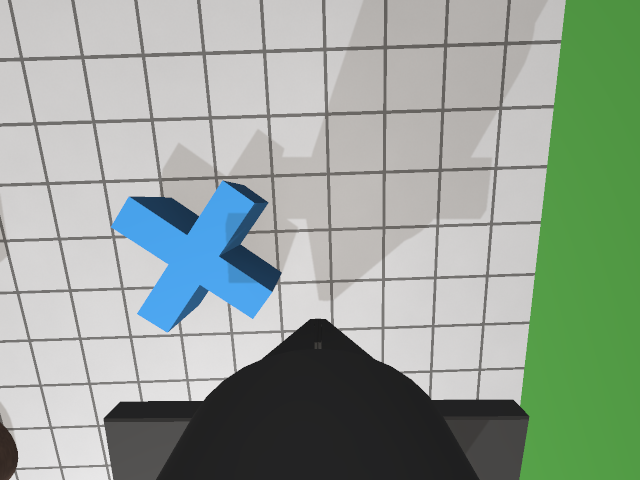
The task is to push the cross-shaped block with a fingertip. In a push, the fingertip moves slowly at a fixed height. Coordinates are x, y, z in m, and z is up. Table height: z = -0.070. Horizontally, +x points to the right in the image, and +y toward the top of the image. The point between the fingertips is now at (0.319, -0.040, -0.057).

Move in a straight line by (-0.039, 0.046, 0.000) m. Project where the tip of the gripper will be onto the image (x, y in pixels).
(238, 237)

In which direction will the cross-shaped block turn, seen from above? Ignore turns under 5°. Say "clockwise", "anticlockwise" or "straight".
anticlockwise
